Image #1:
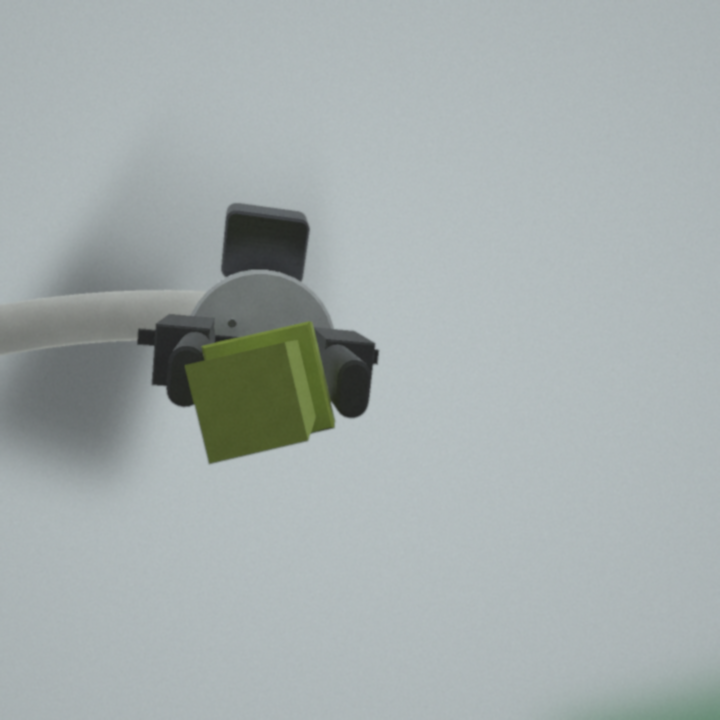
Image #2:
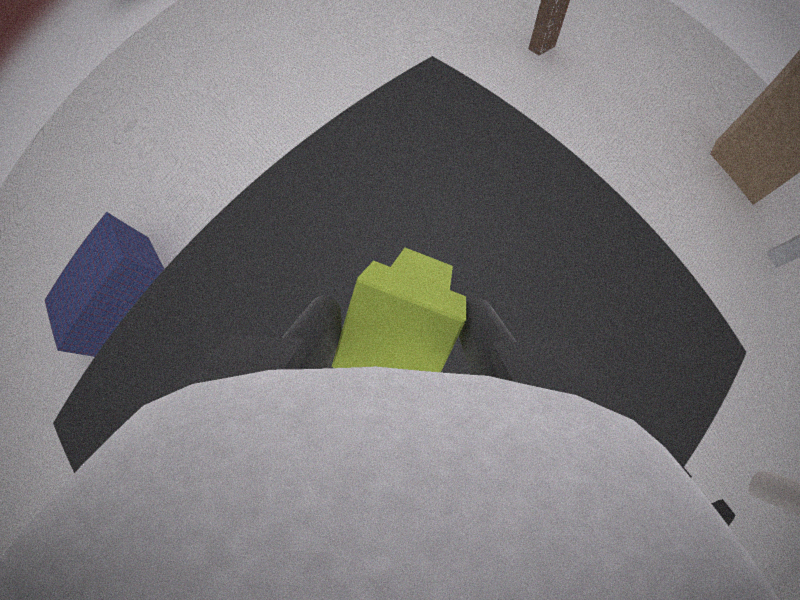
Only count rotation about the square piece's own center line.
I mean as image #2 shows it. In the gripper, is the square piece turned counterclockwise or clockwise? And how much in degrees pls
18° clockwise
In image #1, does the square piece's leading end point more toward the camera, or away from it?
toward
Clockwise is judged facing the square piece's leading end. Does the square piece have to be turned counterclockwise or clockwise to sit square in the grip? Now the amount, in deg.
18° clockwise
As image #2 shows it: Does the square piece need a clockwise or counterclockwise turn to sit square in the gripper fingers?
counterclockwise
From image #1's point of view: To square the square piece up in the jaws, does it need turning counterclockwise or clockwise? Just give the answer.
clockwise
